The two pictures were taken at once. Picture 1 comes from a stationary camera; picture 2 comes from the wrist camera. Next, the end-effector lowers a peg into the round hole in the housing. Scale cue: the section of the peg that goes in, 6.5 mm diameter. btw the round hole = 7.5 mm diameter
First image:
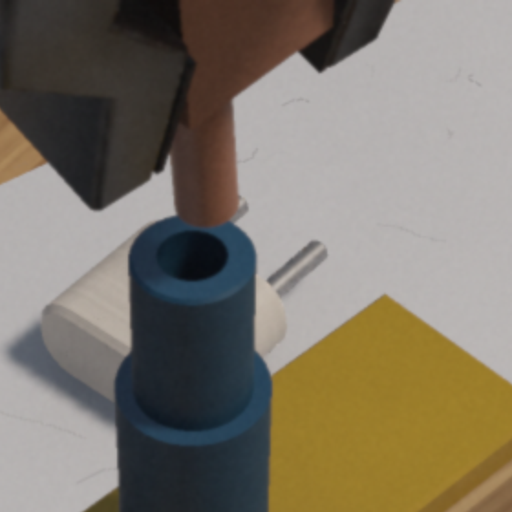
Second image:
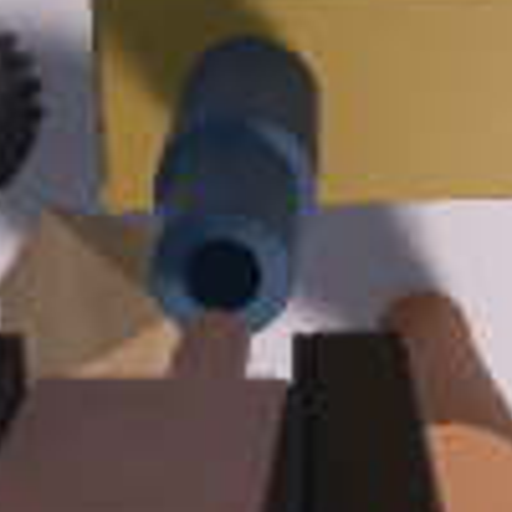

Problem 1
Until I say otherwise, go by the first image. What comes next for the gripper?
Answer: Swing the peg's rear end 3 degrees to the right and 3 degrees further from the camera, pivoting on its tip. Move the peg 0.002 m to the left and 0.002 m further from the camera. Then push it straight in.
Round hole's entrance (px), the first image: (192, 255)
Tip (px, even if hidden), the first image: (207, 208)
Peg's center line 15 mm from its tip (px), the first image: (199, 101)
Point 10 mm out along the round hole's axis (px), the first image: (191, 185)
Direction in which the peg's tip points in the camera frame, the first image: [0.11, 0.59, 0.80]
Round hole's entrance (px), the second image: (222, 276)
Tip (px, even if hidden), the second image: (216, 340)
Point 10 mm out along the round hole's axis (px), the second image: (214, 325)
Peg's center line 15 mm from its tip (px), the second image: (188, 429)
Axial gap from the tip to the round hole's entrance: 0.008 m
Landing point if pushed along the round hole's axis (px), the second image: (222, 299)
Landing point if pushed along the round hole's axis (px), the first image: (207, 267)
